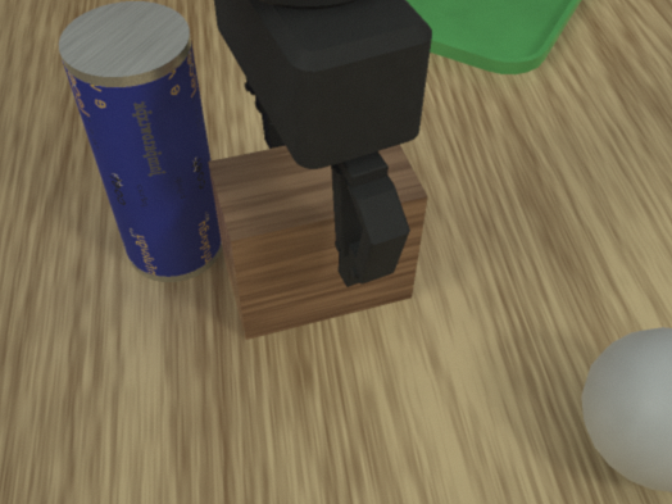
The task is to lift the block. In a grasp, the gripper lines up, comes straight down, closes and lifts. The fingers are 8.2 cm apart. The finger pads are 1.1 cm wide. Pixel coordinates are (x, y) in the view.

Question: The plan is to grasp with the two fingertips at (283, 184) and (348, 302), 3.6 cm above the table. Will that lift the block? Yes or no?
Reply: Yes
